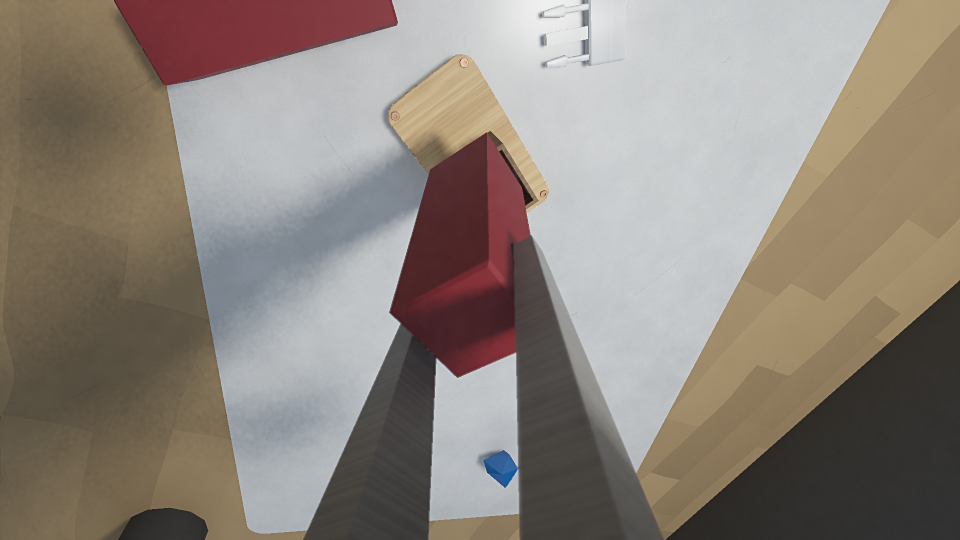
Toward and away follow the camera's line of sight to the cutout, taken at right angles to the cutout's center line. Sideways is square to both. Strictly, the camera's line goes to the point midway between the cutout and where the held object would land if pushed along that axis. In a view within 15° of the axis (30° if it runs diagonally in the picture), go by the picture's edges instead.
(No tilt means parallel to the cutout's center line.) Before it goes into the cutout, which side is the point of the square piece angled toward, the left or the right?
It's angled toward the right.
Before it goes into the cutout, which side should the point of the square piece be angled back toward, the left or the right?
It should be angled back toward the left.
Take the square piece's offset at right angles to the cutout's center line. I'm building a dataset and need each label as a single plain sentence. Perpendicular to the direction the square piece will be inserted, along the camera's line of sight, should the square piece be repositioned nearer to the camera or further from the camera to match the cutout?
It should be repositioned further from the camera.
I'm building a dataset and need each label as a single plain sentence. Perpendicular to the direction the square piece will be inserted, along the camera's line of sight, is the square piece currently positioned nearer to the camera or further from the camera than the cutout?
It is positioned nearer to the camera.
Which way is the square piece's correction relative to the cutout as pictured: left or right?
Right
